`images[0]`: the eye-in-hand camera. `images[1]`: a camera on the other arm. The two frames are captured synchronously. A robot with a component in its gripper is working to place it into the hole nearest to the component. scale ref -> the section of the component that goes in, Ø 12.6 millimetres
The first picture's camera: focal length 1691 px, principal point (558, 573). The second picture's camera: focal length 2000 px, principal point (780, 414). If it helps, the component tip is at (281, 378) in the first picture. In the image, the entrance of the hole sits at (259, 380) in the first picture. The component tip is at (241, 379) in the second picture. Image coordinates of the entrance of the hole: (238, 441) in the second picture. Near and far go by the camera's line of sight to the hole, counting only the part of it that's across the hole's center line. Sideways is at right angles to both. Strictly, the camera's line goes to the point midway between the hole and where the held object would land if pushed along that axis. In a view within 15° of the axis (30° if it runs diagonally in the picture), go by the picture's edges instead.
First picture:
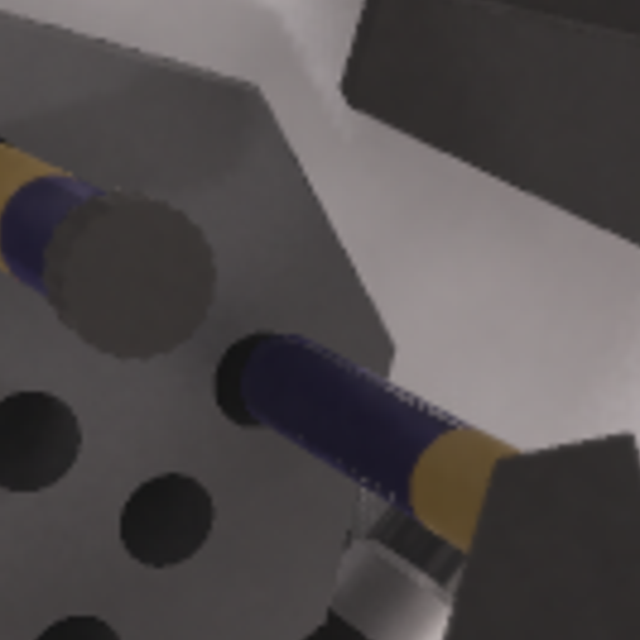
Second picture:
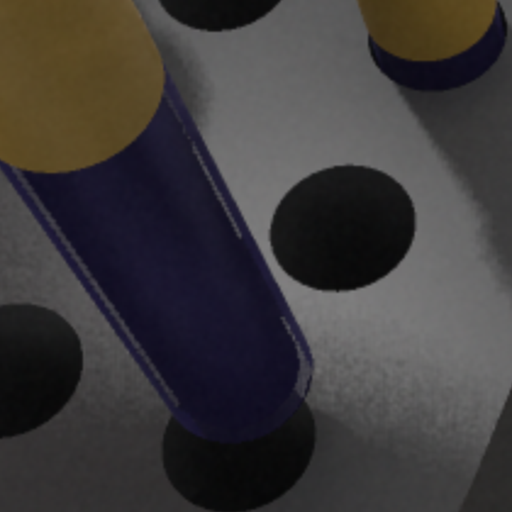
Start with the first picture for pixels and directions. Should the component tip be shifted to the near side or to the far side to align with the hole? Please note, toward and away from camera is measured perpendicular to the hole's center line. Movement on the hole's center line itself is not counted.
far side
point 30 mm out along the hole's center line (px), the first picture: (369, 444)
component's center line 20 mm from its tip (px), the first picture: (356, 421)
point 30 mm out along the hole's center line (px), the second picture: (134, 277)
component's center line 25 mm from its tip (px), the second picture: (152, 231)
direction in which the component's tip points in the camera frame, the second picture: [0.02, 0.42, 0.91]
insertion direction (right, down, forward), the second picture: [0.02, 0.42, 0.91]
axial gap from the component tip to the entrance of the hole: 8.6 mm
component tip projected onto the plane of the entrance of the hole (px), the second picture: (266, 421)
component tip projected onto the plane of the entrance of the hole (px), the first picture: (252, 362)
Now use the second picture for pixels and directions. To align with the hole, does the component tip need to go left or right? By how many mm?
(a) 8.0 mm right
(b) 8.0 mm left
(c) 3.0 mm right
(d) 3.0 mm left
d
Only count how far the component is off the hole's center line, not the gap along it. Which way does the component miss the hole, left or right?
right
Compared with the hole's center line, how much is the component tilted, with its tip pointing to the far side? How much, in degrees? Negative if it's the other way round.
0
